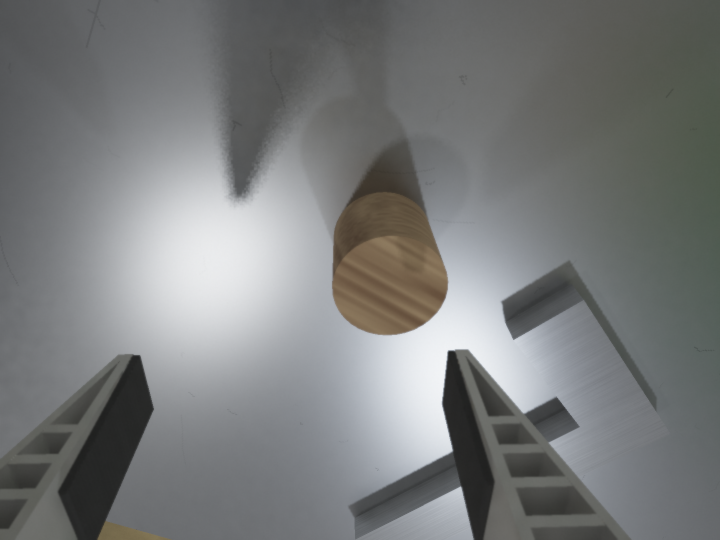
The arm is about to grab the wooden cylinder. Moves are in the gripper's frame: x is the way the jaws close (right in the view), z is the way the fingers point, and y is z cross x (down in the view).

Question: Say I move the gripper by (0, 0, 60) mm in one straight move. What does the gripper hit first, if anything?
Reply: The wooden cylinder

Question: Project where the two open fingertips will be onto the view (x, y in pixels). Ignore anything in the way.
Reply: (204, 264) and (414, 262)

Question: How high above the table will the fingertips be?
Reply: -1 mm
